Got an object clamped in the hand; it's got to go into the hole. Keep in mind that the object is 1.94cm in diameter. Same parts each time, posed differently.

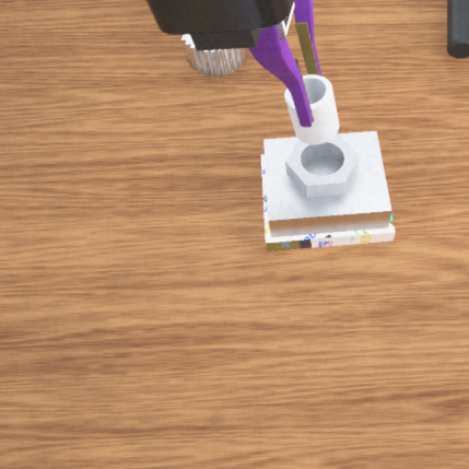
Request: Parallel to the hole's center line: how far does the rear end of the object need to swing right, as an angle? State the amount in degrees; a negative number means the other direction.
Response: +9
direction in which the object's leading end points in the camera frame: [0.15, 0.50, 0.85]
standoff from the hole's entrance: 2.84 cm

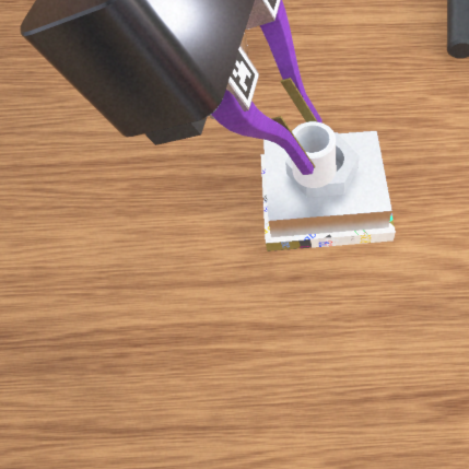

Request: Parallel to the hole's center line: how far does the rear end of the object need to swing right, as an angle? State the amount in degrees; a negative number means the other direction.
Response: +1
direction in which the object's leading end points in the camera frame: [0.03, 0.49, 0.87]
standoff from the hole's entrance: 1.19 cm

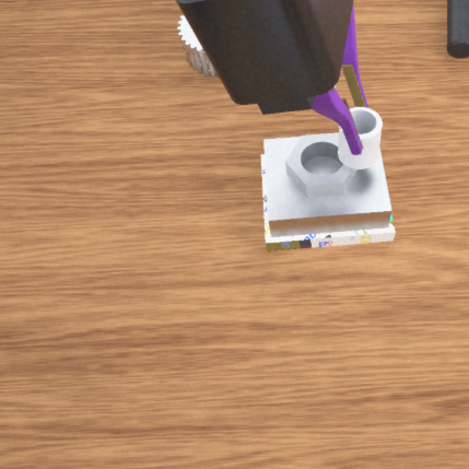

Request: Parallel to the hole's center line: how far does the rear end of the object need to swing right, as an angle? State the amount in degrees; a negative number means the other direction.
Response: 0
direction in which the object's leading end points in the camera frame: [0.00, 0.53, 0.85]
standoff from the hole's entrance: 0.06 cm

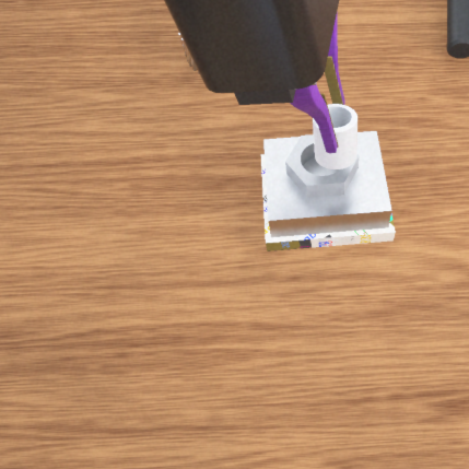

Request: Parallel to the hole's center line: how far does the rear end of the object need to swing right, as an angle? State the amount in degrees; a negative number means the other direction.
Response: +2
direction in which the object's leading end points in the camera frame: [0.04, 0.64, 0.77]
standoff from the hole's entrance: 1.03 cm

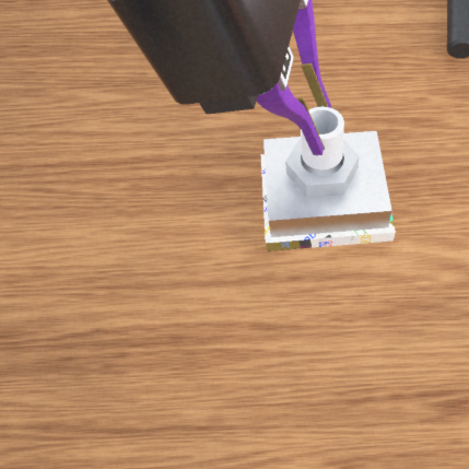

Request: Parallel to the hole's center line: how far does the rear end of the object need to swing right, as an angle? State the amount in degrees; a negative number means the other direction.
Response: 0
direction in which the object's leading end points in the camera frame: [0.00, 0.52, 0.85]
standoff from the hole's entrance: 0.34 cm

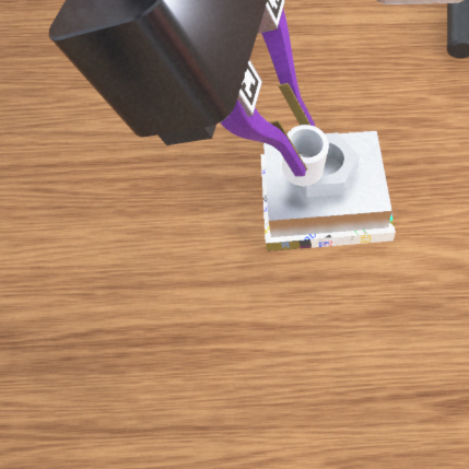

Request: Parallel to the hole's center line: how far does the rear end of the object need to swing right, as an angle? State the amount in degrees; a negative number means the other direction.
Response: -7
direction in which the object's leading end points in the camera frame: [-0.12, 0.38, 0.92]
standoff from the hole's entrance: 0.20 cm

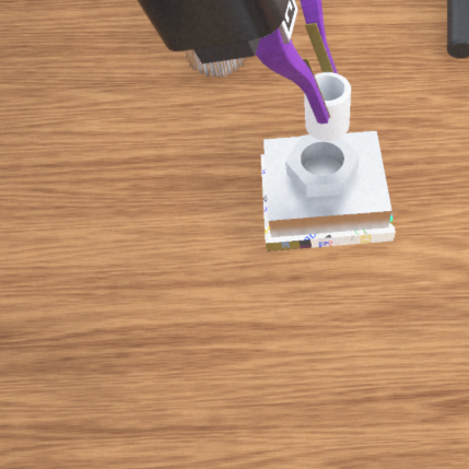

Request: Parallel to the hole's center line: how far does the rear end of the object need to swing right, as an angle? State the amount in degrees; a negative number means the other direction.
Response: 0
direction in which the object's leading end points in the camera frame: [0.00, 0.52, 0.85]
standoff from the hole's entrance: 2.38 cm

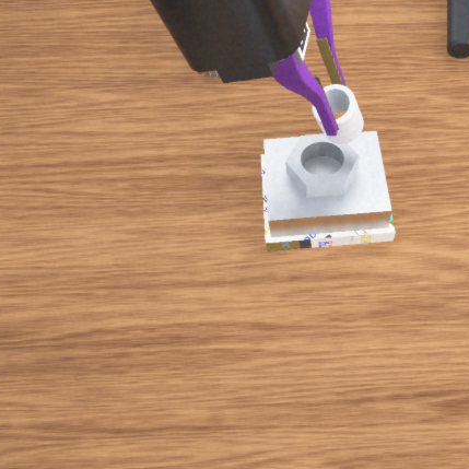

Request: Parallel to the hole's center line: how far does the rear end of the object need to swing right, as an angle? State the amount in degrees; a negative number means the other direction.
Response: +13
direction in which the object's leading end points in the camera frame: [0.23, 0.23, 0.95]
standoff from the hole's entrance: 1.32 cm
